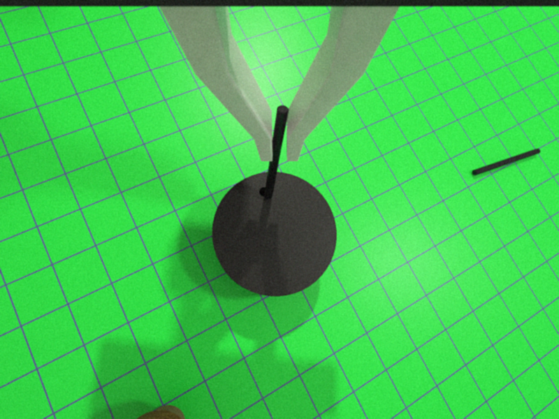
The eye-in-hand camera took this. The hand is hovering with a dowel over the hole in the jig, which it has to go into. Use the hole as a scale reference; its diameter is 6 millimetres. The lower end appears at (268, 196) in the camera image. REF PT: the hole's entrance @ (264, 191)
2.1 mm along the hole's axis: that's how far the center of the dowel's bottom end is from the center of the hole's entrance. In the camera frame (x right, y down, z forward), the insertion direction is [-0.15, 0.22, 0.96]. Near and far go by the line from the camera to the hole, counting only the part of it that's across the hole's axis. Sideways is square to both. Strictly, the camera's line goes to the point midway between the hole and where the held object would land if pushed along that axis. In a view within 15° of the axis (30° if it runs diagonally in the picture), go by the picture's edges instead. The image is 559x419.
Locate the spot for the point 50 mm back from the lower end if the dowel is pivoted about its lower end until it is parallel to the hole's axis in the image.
(281, 165)
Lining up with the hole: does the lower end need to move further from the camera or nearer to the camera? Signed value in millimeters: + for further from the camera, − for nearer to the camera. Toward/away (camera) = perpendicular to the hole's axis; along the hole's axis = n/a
2.2
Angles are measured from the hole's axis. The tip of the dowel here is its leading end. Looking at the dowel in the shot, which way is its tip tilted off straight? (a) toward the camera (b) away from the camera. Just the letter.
a
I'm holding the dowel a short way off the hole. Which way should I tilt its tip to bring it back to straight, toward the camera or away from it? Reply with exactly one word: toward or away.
away
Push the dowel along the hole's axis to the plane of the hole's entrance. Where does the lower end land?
(267, 197)
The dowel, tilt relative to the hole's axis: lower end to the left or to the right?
right
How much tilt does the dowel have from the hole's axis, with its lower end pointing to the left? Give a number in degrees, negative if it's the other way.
-7.0
